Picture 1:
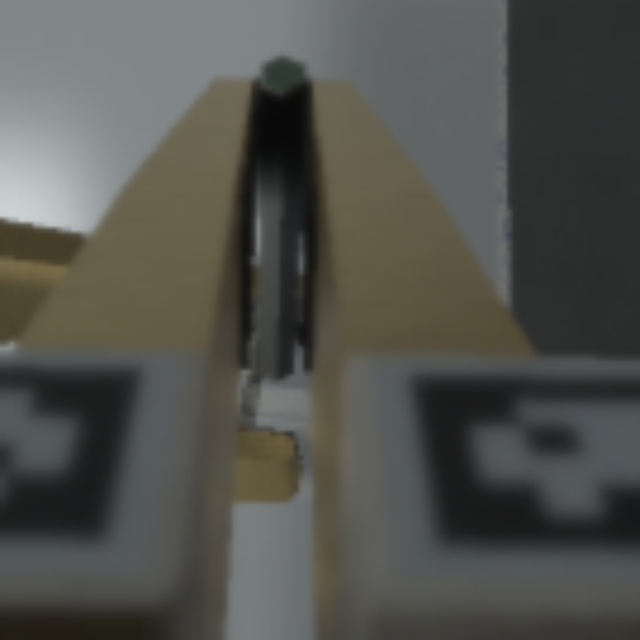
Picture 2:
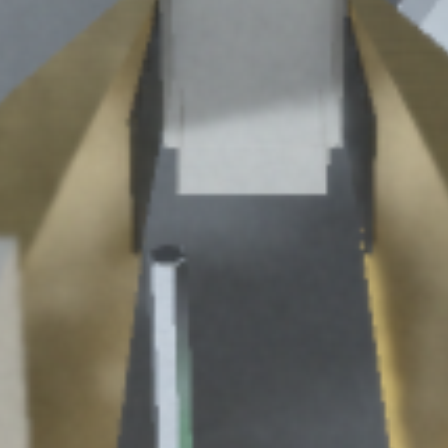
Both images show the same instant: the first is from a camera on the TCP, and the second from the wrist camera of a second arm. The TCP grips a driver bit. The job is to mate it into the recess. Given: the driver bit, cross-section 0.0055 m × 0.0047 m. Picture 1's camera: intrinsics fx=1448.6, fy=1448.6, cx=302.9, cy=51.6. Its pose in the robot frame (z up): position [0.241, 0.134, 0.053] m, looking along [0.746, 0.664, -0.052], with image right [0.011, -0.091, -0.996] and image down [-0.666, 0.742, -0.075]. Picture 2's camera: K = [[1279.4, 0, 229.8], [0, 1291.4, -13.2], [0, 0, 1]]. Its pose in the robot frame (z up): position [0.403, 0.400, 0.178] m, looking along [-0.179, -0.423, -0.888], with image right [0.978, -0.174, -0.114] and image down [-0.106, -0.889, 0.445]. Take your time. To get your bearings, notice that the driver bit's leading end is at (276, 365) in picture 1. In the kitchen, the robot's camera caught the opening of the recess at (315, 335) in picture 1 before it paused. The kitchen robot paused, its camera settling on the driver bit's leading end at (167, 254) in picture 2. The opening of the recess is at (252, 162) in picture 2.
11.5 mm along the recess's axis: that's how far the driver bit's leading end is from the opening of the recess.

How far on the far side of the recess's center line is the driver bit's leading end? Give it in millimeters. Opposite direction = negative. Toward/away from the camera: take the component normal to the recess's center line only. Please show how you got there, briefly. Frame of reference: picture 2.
Picture 2: tip at (167, 254), recess at (252, 162)
Picture 1: tip at (276, 365), recess at (315, 335)
Let g be the gap along the axis, d the offset away from picture 2's camera, and s the offset to the right in picture 2
s ≈ -11.5 mm
In picture 2 it looks 12.1 mm out along the axis: 0.88 g - 0.48 d - 0.02 s = 12.1
In picture 1 it looks -5.4 mm across the axis (right is positive): 0.99 d + 0.15 s = -5.4
Solving: g = 11.5 mm, d = -3.7 mm
Final answer: -3.7
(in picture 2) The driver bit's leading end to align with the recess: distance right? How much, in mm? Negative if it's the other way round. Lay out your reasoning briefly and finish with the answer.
Tip at (167, 254), recess at (252, 162)
Gap along the axis ≈ 11.5 mm
Pushed straight in, it lands at (164, 177)
Its miss has a component of 88.0 px left
Scale that way ≈ 7.62 px/mm
Offset = 88.0 / 7.62 = 11.5 mm
Final answer: 11.5
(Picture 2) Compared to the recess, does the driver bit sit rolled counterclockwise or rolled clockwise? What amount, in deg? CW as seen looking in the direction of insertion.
Can't tell exactly from this view: somewhere between 6 degrees counterclockwise and 36 degrees counterclockwise. A closer look or another angle would help.
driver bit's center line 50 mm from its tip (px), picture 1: (280, 156)
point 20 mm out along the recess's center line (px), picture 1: (316, 265)
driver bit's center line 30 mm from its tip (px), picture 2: (172, 433)
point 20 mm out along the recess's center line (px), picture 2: (252, 290)
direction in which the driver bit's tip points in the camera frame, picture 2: [-0.01, -0.92, -0.39]
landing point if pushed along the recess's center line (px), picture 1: (277, 403)
